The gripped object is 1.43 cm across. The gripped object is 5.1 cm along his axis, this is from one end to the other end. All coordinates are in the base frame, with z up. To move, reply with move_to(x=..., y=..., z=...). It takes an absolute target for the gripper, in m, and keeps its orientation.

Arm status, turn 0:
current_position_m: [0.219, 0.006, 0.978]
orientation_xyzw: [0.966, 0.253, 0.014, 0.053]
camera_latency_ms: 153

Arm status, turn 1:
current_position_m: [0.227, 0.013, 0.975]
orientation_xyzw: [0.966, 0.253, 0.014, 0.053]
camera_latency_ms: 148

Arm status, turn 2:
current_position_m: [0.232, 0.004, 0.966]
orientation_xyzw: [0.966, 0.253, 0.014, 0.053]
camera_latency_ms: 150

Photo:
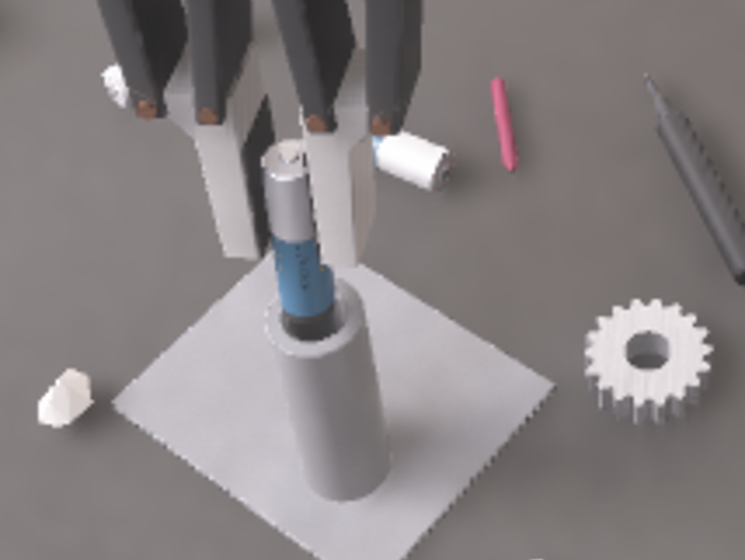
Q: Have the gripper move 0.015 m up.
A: move_to(x=0.232, y=0.004, z=0.981)

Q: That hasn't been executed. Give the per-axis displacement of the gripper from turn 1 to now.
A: [0.005, -0.009, -0.009]

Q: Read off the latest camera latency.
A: 150 ms
